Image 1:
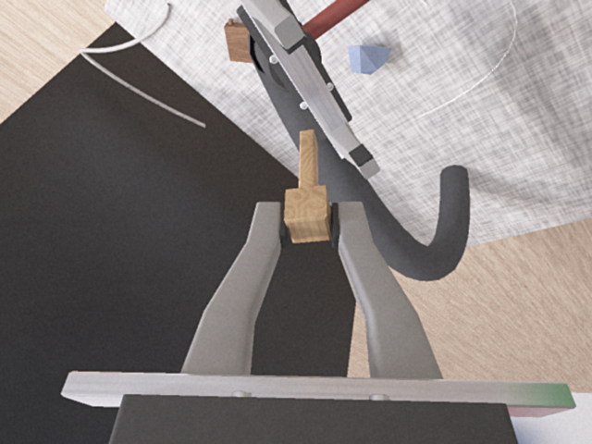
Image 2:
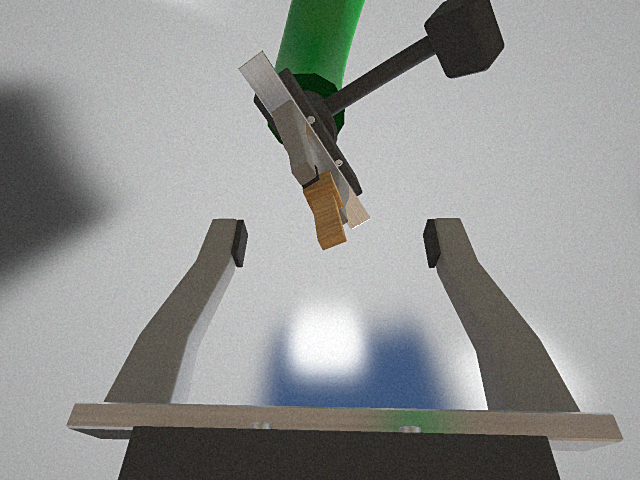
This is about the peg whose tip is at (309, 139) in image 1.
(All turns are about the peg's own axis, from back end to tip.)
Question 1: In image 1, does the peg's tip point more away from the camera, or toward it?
away

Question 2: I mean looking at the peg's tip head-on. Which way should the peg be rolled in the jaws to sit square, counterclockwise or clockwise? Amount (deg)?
counterclockwise, 10°

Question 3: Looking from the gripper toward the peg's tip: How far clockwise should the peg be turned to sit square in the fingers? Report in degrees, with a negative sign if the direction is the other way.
10

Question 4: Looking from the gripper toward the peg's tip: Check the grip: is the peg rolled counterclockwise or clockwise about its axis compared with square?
counterclockwise

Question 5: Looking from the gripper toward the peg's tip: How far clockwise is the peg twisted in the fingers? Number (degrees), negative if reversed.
-10
